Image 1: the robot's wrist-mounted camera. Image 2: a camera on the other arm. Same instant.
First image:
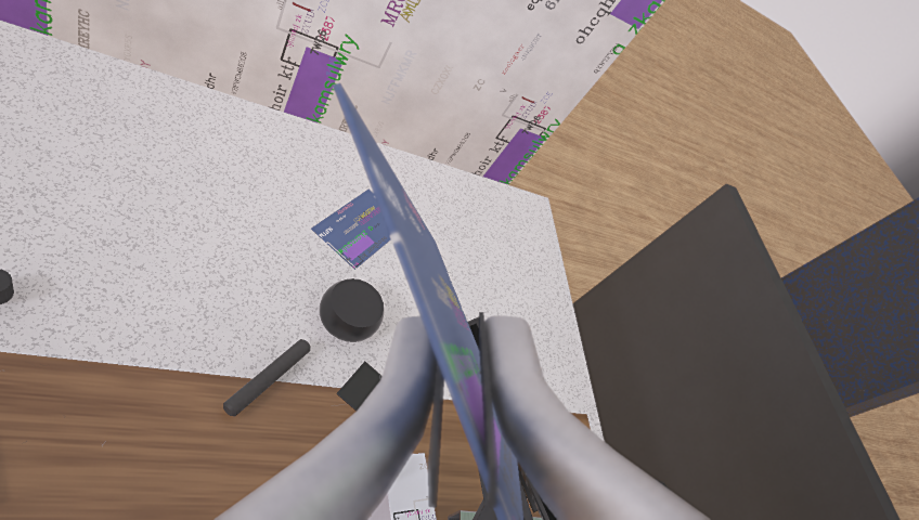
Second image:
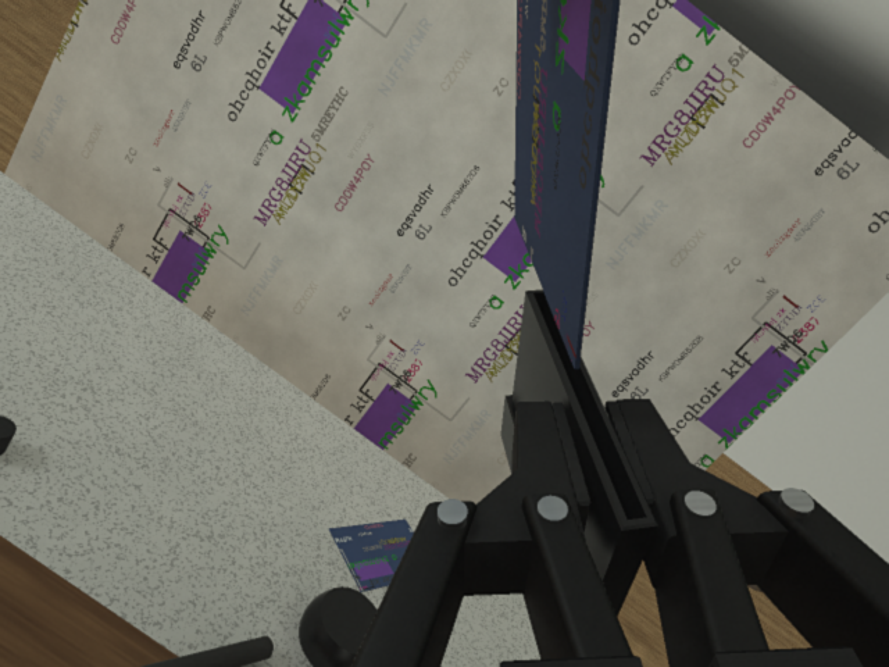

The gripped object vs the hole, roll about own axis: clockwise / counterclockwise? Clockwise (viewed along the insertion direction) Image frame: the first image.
clockwise
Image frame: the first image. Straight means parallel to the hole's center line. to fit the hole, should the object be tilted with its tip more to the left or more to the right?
left
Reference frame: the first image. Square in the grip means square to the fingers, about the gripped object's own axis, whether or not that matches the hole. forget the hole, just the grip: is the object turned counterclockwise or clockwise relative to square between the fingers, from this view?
counterclockwise
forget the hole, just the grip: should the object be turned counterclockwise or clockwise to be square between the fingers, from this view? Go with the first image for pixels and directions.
clockwise
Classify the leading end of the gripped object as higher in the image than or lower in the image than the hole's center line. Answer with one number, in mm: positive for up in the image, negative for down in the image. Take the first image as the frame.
22.2
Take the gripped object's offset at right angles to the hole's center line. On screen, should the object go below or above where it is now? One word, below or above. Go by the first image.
below
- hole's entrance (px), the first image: (515, 426)
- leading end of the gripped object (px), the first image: (472, 338)
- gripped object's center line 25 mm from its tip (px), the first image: (465, 333)
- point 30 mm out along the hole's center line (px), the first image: (529, 444)
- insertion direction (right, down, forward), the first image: [0.01, 0.17, 0.98]
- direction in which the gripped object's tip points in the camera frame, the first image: [0.08, 0.17, 0.98]
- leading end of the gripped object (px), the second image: (541, 281)
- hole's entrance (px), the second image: (579, 384)
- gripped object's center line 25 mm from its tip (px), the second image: (546, 171)
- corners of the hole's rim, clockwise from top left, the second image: (533, 292), (546, 291), (647, 517), (627, 520)
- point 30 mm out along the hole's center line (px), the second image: (610, 249)
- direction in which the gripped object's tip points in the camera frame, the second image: [0.06, 0.77, 0.64]
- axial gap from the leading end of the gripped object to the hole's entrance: 5.6 mm
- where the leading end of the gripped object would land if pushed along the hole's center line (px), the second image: (538, 302)
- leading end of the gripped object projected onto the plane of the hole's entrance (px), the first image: (471, 339)
